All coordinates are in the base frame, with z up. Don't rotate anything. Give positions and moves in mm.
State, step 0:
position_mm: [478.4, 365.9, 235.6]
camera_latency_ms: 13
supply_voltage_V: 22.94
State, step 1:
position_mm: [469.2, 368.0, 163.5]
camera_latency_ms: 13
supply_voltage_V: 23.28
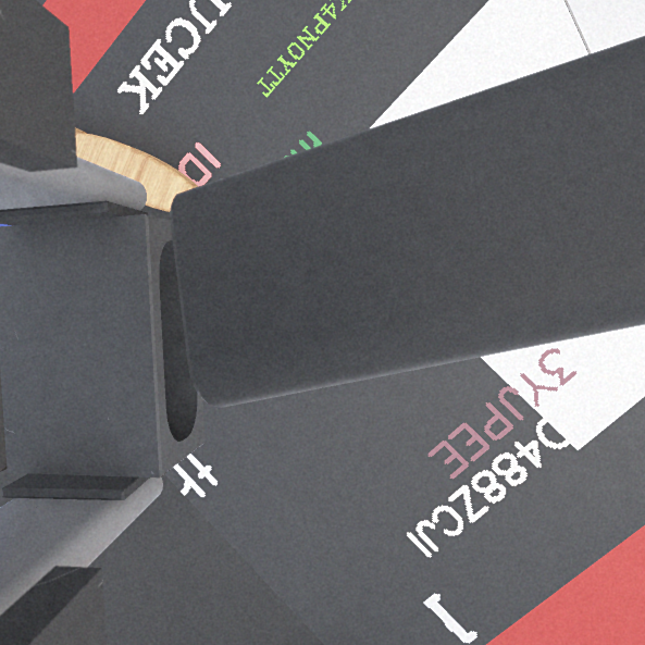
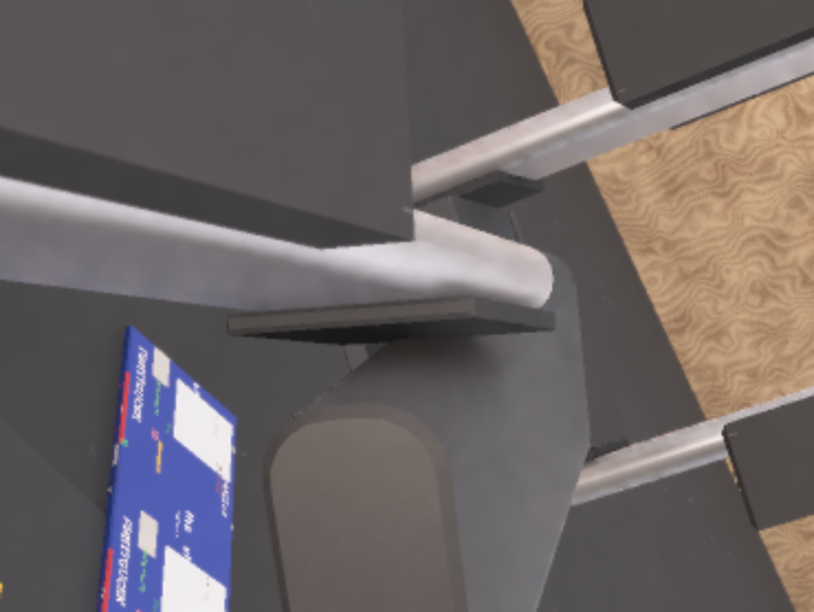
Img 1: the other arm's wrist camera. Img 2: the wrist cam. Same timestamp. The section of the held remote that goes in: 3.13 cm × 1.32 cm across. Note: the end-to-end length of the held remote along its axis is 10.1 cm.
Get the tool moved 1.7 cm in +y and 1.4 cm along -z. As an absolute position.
[469.2, 385.0, 149.5]
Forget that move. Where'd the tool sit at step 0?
[478.4, 365.9, 235.6]
